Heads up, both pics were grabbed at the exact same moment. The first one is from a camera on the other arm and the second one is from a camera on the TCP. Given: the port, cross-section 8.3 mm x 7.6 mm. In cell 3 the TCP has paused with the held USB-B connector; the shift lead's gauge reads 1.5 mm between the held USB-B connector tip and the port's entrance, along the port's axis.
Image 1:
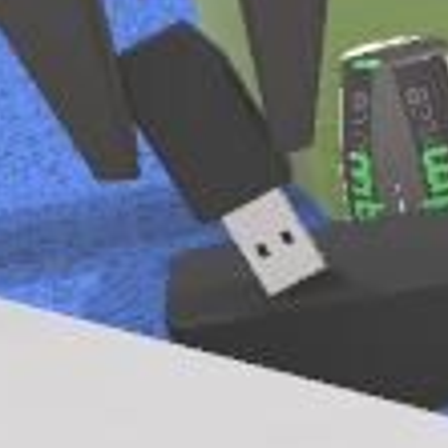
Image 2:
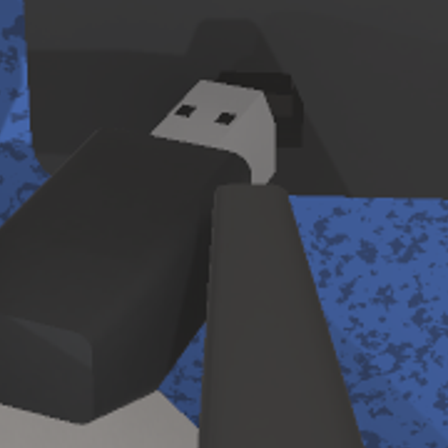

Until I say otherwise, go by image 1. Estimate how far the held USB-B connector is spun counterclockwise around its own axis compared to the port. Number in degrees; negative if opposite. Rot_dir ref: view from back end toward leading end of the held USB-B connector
2
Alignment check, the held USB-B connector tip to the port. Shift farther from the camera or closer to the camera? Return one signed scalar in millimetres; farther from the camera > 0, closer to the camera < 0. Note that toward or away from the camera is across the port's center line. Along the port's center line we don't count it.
0.3
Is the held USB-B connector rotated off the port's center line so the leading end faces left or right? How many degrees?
right, 19 degrees
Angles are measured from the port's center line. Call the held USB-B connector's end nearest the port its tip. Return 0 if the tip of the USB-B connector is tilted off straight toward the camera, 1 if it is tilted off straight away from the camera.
0
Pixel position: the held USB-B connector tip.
[298, 276]
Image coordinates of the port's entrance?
[314, 283]
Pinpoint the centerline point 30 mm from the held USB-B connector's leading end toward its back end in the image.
[171, 73]
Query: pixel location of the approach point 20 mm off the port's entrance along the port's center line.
[282, 137]
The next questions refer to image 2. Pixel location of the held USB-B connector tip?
[232, 123]
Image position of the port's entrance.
[254, 110]
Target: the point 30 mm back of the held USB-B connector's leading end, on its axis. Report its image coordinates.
[64, 323]
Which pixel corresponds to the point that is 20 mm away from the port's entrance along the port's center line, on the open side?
[242, 269]
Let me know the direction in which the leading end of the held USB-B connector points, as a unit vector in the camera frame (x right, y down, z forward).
[0.33, -0.28, 0.90]
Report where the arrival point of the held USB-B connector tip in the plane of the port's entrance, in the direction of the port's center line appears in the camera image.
[233, 112]
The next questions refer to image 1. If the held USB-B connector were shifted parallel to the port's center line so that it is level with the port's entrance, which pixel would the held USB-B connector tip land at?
[300, 286]
